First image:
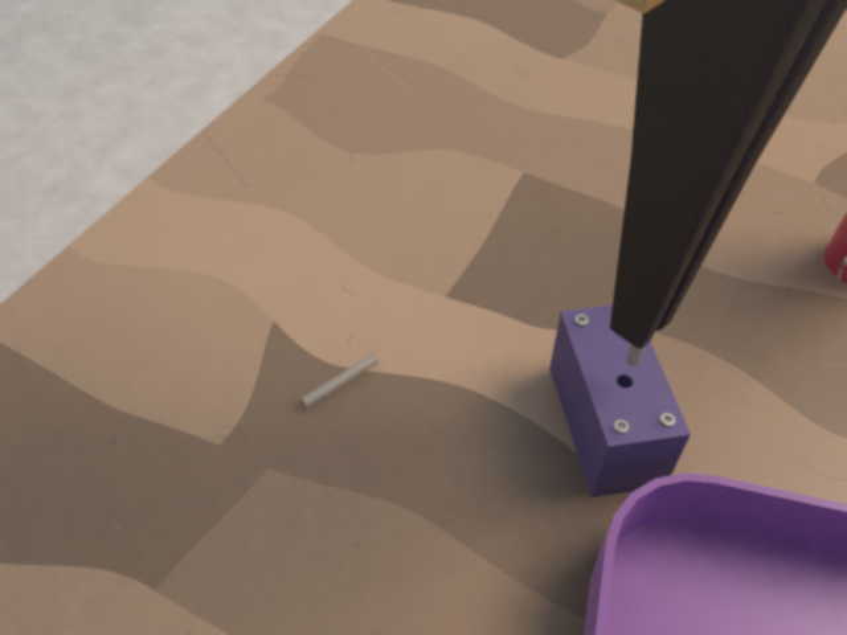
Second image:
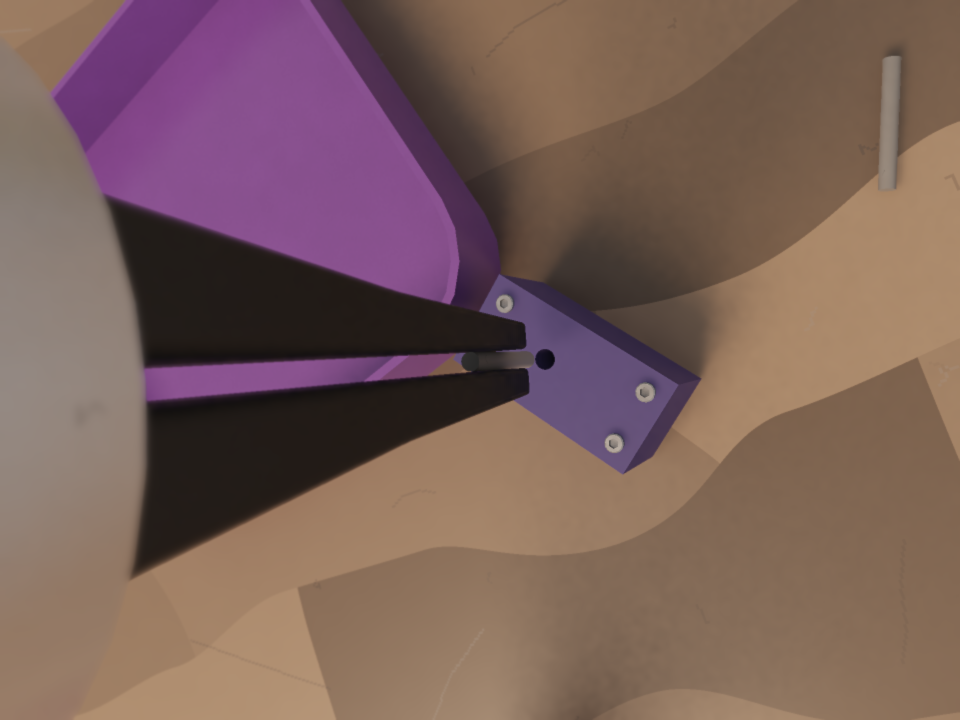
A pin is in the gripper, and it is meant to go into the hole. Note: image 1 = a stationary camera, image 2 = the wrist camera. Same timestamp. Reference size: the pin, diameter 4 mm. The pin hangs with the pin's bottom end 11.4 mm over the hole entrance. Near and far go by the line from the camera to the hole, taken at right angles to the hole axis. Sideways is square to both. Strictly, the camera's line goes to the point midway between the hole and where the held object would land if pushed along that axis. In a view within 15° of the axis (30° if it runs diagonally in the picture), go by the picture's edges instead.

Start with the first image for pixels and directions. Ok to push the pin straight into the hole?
Yes. It's lined up and straight, so slide it straight in.
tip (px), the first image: [632, 361]
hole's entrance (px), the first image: [624, 381]
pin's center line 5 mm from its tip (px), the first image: [635, 351]
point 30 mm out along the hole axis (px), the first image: [644, 320]
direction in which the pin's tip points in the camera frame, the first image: [0.02, 0.64, 0.77]
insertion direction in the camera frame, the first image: [0.01, 0.64, 0.77]
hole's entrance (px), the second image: [545, 359]
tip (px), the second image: [526, 359]
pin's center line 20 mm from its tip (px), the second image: [492, 360]
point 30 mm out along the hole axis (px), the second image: [497, 362]
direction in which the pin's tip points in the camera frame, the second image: [0.41, -0.01, 0.91]
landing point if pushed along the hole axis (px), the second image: [543, 358]
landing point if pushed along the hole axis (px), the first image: [625, 382]
